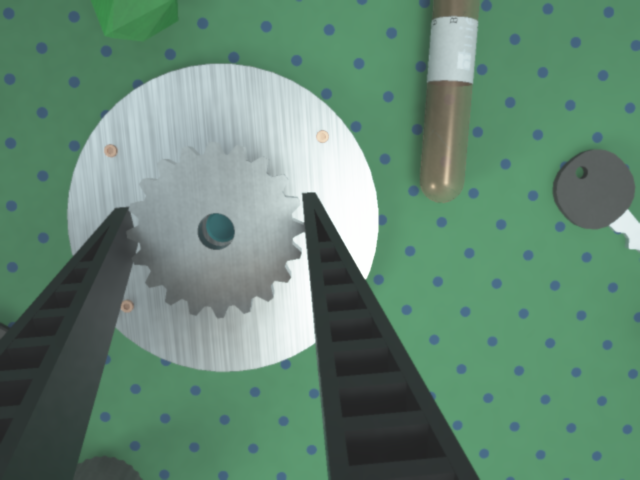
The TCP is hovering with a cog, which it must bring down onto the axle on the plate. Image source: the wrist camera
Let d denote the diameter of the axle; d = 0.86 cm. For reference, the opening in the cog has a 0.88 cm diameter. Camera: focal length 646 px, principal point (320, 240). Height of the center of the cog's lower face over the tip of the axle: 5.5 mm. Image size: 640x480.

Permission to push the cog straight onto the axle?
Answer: Yes. It's lined up and straight, so push it straight on.
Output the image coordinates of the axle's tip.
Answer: (222, 226)
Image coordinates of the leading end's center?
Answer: (220, 228)
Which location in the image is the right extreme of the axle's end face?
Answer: (236, 226)
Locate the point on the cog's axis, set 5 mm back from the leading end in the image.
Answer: (217, 230)
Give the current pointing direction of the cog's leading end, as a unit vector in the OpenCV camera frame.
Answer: [-0.04, -0.12, 0.99]
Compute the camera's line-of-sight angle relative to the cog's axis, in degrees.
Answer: 9°
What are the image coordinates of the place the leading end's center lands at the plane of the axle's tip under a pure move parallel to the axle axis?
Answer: (222, 226)
